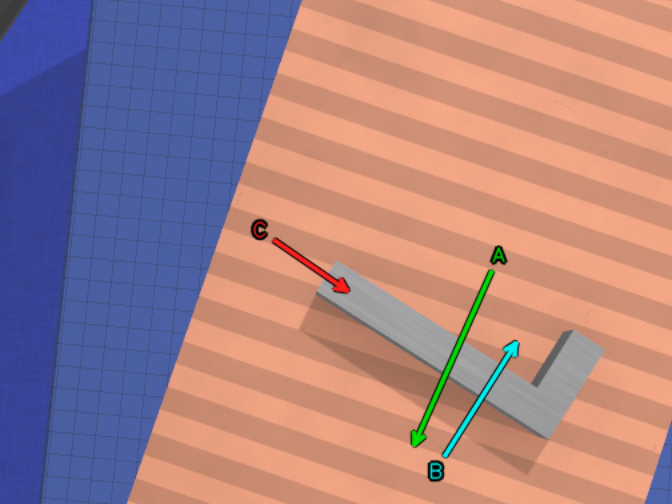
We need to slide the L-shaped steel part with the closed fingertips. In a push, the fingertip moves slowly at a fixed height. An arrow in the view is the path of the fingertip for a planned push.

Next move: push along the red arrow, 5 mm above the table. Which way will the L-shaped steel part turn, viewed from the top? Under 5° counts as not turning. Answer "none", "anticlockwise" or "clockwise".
none
